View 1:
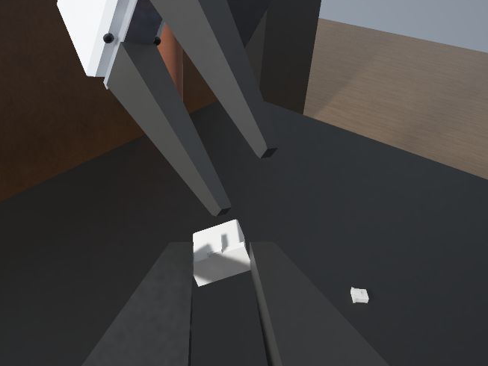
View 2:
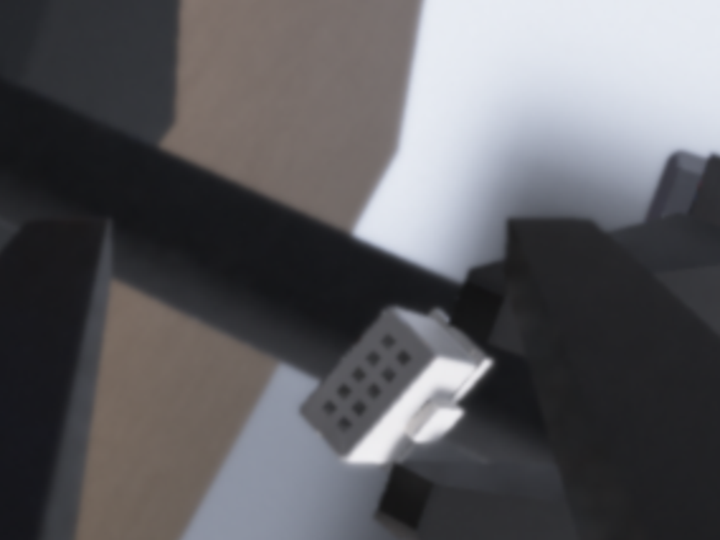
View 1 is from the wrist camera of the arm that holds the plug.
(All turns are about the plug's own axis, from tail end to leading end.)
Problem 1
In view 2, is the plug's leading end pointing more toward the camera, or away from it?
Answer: Toward
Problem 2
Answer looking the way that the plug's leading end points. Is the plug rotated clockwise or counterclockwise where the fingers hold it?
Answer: Counterclockwise
